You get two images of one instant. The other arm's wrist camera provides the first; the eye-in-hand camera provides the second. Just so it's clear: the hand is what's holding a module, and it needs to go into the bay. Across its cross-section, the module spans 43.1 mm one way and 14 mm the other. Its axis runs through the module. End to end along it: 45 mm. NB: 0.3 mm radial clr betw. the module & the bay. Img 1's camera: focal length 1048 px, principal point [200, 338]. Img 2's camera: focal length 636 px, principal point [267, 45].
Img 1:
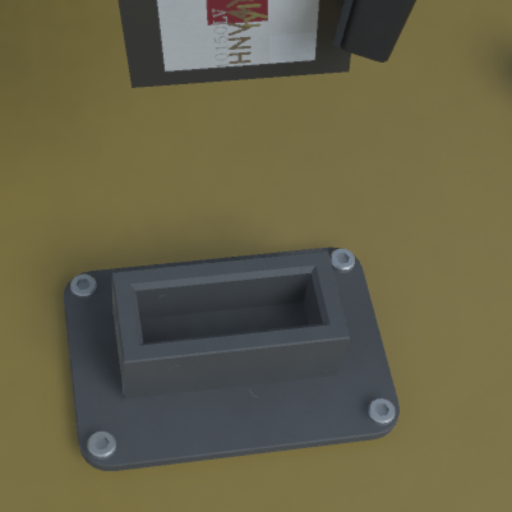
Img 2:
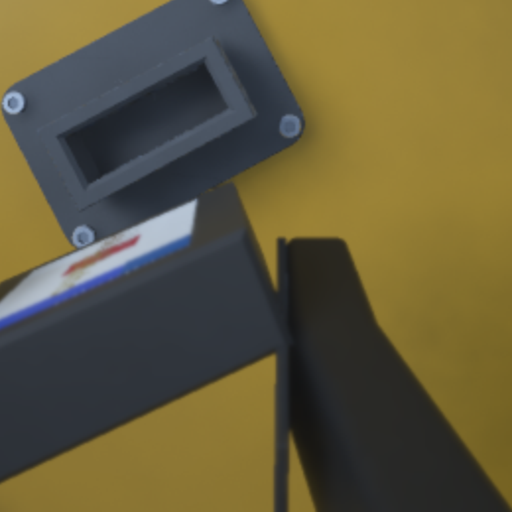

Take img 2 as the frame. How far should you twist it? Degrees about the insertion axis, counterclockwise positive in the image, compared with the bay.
+6
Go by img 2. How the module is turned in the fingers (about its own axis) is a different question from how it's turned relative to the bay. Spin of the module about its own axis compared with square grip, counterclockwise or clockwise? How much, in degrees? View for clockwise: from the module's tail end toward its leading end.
counterclockwise, 23°
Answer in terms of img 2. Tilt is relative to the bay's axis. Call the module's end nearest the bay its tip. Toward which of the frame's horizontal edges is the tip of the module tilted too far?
Toward the bottom edge
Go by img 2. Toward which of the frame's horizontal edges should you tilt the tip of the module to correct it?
Toward the top edge
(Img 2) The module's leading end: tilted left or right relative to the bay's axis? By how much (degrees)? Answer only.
left, 5°
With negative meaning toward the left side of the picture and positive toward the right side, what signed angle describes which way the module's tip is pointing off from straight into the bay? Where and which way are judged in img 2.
-5°
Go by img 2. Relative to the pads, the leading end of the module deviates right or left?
left
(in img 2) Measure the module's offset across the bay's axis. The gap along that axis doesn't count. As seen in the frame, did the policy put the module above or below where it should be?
Below
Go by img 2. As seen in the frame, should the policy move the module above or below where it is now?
Above
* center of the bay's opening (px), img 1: [229, 304]
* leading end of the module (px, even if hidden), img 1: [237, 56]
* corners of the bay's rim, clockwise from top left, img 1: [135, 287], [311, 270], [323, 320], [143, 340]
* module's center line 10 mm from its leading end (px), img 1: [236, 20]
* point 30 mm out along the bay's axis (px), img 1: [239, 232]
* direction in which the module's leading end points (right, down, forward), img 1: [0.05, 0.47, 0.88]
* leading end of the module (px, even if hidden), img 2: [135, 265]
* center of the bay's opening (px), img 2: [145, 123]
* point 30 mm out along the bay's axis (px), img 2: [120, 135]
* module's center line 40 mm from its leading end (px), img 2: [93, 353]
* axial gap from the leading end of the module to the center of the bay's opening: 60.2 mm
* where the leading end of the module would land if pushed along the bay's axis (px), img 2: [181, 197]
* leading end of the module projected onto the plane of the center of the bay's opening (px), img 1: [218, 229]
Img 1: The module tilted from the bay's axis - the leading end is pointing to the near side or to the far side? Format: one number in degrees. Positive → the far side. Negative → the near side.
2
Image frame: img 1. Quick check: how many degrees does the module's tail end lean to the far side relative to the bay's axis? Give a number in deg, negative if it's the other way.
-2
